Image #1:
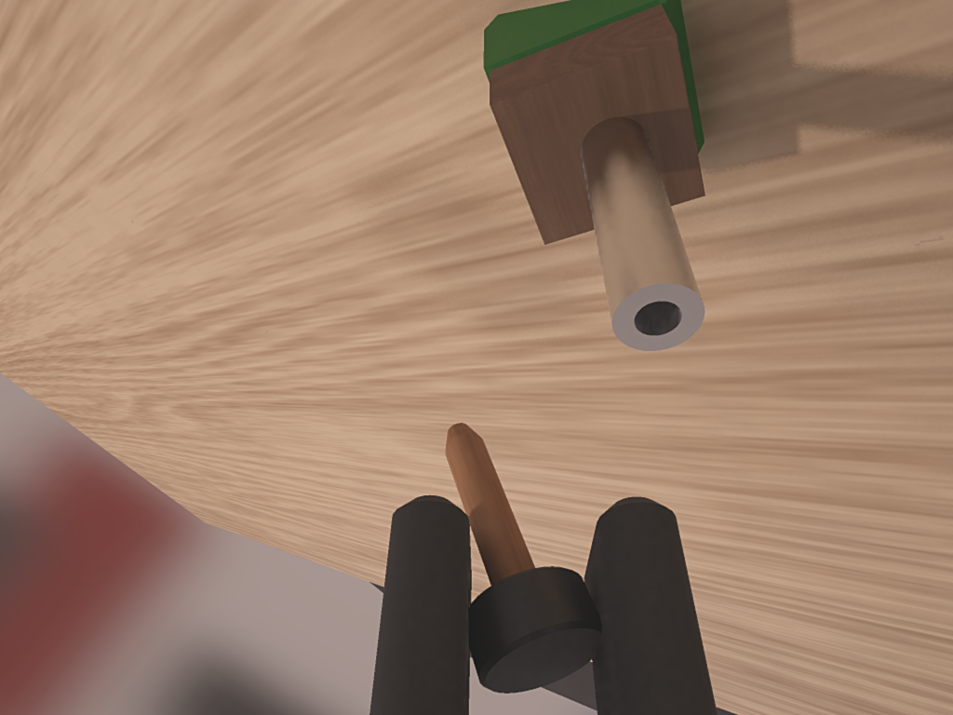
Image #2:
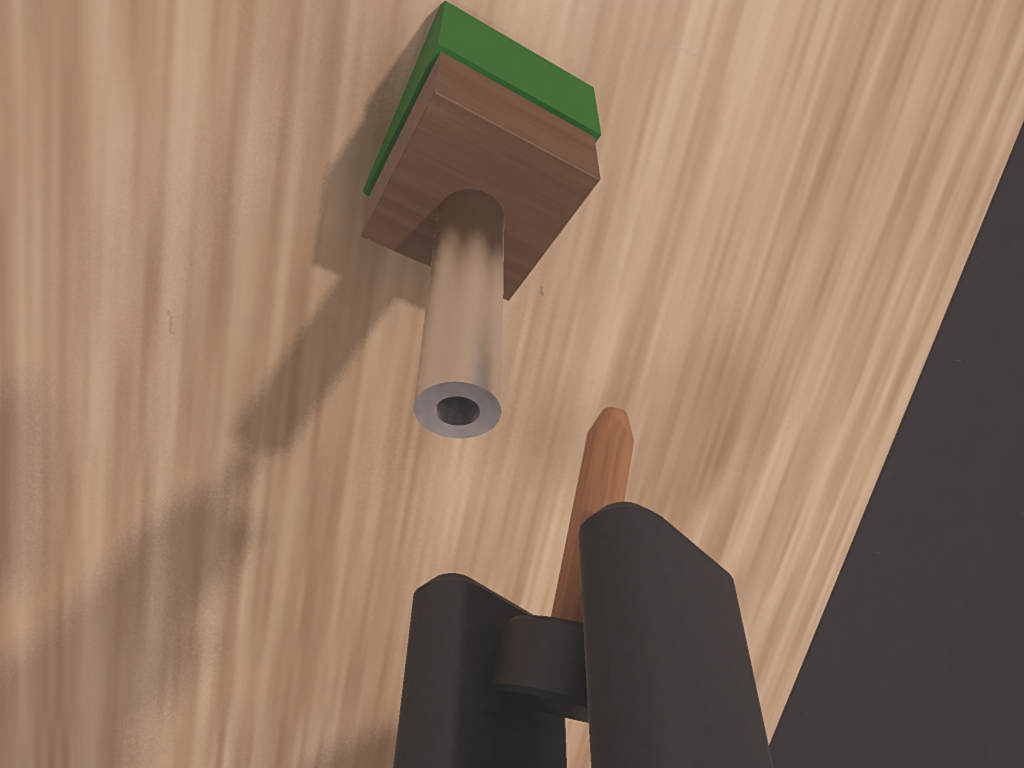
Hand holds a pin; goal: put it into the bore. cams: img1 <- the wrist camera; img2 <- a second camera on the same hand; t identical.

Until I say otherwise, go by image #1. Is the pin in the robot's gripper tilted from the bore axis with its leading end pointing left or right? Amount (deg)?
18.2° left
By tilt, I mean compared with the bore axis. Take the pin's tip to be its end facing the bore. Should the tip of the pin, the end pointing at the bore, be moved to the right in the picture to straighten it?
Yes
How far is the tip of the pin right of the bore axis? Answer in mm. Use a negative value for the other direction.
-28
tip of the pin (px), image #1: (457, 430)
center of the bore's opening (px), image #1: (657, 318)
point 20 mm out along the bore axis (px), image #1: (686, 429)
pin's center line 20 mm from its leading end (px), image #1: (509, 566)
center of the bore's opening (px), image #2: (457, 411)
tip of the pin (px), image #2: (614, 413)
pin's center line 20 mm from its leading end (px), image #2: (582, 592)
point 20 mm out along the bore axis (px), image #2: (449, 530)
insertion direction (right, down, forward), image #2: [0.00, -0.74, 0.67]
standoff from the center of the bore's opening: 18 mm
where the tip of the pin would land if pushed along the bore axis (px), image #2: (601, 307)
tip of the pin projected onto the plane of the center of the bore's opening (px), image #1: (462, 336)
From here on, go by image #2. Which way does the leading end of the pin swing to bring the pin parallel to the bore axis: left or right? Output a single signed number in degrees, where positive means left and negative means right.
13.2
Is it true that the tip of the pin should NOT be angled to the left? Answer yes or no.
no
